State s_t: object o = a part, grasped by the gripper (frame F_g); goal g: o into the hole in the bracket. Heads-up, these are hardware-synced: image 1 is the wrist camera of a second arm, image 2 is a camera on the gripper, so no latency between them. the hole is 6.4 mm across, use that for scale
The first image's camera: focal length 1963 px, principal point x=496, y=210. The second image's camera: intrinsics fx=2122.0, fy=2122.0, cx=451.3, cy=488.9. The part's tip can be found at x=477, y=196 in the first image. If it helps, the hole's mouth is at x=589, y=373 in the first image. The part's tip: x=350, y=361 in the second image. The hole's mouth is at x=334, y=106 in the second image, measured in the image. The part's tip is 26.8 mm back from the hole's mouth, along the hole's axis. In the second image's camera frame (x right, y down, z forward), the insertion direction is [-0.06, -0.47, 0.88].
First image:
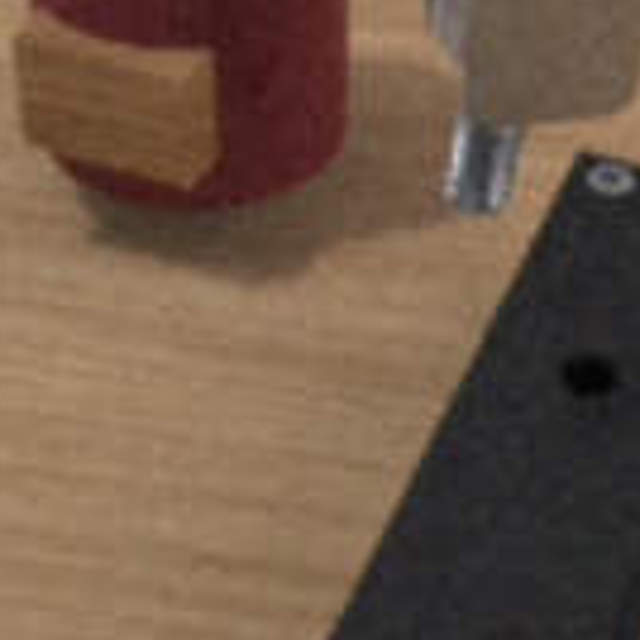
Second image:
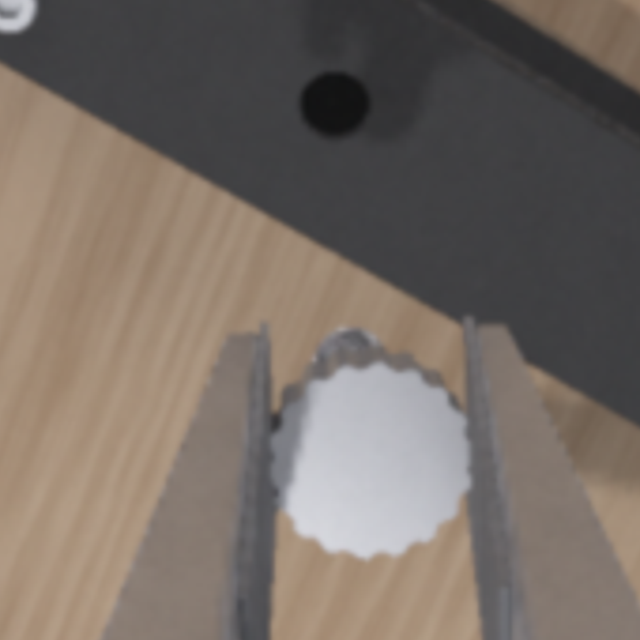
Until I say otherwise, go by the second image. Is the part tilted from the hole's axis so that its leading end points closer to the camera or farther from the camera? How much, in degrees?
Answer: 7° farther
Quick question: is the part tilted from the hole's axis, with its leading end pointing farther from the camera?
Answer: Yes
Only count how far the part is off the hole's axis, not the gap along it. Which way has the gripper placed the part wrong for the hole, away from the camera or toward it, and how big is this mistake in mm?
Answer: Away from the camera, 12.4 mm.
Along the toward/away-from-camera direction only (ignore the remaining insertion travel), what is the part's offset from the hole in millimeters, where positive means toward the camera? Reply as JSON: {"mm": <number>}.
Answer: {"mm": -12.4}
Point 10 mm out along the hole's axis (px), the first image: x=595, y=303
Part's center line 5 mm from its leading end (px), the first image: x=485, y=155
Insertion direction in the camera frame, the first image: [-0.03, 0.74, 0.67]
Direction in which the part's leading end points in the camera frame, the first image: [-0.16, 0.73, 0.67]
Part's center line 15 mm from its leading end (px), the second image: x=363, y=422
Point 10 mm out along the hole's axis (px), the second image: x=336, y=143
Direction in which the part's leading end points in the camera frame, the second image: [-0.11, -0.35, 0.93]
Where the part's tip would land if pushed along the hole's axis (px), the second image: x=344, y=237
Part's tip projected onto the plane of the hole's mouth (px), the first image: x=472, y=395
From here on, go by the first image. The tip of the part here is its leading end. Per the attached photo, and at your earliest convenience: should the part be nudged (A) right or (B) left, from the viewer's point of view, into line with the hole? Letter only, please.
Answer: A
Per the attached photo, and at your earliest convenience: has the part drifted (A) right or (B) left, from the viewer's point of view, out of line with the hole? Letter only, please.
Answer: B
